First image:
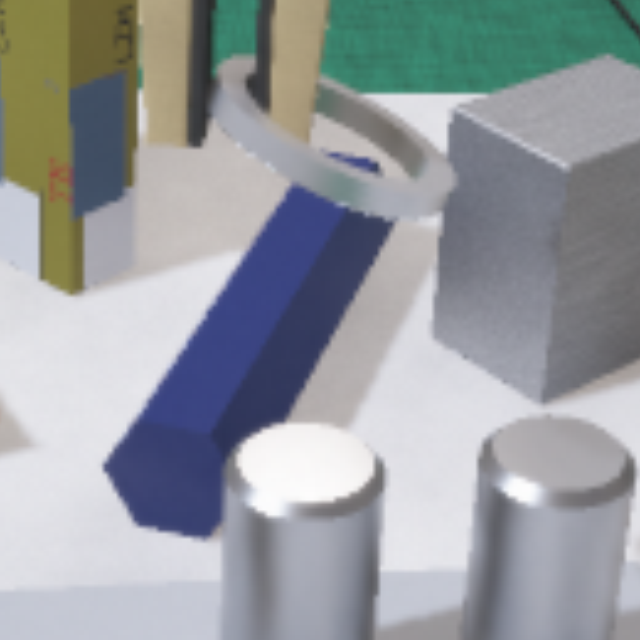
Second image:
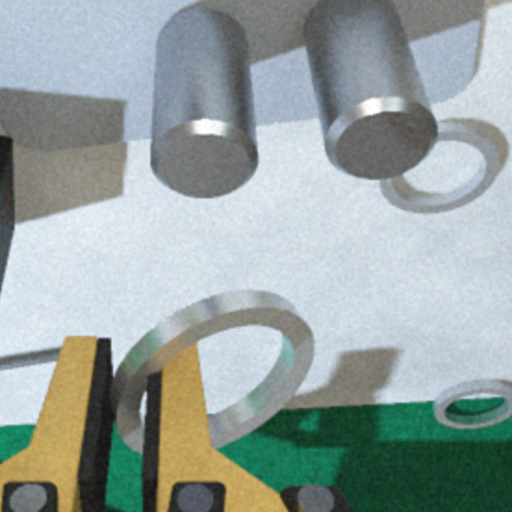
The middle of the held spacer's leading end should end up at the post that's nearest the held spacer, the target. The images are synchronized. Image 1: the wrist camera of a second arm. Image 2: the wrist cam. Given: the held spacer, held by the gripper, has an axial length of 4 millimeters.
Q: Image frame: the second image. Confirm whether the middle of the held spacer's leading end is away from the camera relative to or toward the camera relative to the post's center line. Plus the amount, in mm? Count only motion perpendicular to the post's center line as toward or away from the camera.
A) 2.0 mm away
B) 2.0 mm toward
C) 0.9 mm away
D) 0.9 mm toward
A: B

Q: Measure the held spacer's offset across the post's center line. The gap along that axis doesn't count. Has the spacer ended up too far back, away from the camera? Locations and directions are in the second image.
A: No

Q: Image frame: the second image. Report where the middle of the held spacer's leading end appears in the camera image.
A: (209, 367)

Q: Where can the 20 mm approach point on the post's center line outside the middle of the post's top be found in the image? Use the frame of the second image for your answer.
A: (205, 237)

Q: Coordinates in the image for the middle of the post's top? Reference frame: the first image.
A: (306, 461)

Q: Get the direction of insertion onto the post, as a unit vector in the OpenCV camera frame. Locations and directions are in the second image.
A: [0.00, -0.70, 0.72]

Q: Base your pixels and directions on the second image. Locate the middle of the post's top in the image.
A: (204, 167)

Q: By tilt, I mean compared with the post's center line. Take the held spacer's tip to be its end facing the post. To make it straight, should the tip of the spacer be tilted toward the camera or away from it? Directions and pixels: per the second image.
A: The tip should be tilted 6° toward the camera.

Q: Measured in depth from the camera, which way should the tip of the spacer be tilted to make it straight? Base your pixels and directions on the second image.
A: Toward the camera

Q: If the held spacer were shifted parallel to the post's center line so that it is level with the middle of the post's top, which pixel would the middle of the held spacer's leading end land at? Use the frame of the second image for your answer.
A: (205, 161)

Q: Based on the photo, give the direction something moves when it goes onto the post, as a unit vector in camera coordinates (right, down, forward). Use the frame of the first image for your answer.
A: [-0.07, 0.86, 0.50]

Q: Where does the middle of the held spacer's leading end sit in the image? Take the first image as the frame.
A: (324, 150)

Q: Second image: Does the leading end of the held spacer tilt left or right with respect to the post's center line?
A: Left

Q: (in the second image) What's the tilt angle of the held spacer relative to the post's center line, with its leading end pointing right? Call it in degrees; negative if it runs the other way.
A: -22

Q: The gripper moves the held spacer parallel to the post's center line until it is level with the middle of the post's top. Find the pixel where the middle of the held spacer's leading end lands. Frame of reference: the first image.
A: (307, 453)

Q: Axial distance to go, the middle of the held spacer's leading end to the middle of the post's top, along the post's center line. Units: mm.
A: 50.7 mm

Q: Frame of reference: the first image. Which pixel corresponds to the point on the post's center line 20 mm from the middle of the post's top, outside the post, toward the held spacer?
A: (313, 347)

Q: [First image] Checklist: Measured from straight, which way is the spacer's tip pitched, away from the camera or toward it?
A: The tip is pitched 7° toward the camera.

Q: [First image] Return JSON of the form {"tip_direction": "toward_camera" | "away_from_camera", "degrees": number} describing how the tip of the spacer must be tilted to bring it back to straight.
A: {"tip_direction": "away_from_camera", "degrees": 7}
